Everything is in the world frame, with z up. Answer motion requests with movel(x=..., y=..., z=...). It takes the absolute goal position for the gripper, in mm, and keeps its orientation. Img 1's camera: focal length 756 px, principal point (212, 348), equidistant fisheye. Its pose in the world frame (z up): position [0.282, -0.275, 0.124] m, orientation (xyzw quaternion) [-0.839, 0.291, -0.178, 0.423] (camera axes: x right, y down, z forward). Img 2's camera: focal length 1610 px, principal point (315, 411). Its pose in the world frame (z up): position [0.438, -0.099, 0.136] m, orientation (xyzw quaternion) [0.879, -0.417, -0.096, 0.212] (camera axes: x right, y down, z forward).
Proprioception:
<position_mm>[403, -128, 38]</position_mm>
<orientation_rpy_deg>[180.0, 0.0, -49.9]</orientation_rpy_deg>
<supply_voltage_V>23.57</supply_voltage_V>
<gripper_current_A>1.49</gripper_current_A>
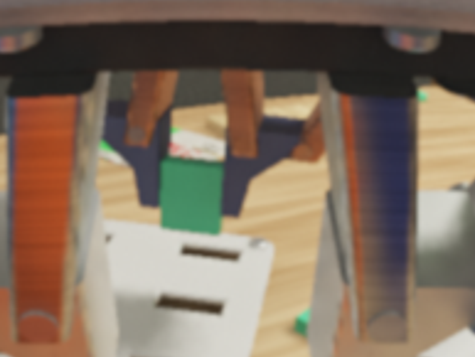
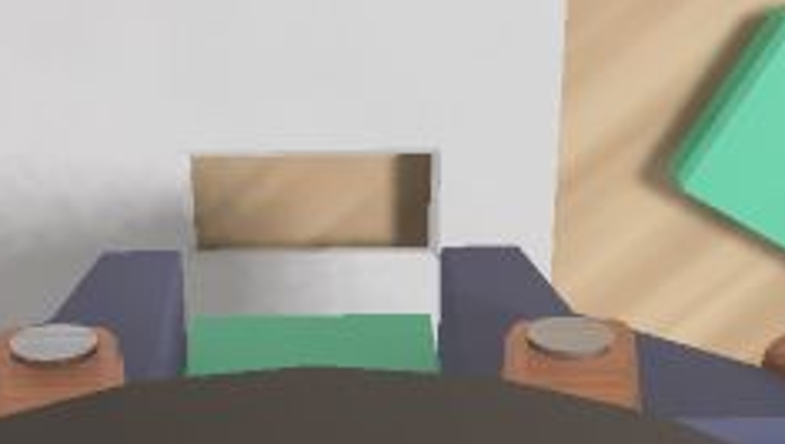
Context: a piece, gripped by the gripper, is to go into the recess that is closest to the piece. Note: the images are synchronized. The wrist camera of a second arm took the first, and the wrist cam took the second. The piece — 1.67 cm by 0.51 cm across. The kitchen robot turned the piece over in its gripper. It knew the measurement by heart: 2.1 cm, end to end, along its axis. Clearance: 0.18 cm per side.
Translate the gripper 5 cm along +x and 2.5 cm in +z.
movel(x=453, y=-128, z=63)
